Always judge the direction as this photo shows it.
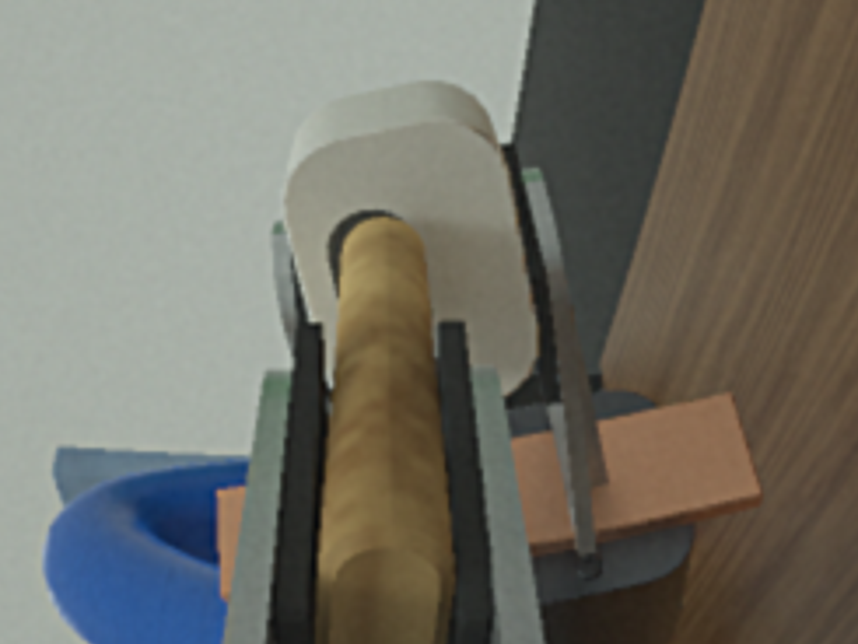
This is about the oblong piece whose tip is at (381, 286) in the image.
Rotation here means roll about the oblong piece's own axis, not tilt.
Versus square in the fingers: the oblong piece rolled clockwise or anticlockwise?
clockwise
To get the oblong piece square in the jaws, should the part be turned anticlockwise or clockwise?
anticlockwise
